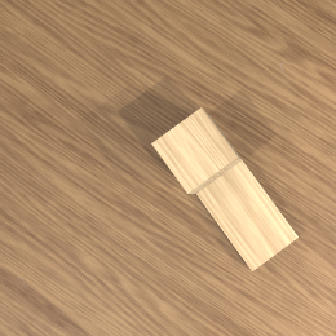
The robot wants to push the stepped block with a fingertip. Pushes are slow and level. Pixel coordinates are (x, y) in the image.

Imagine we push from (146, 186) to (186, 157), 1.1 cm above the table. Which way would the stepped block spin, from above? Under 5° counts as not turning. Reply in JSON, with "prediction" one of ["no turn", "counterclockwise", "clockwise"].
{"prediction": "clockwise"}
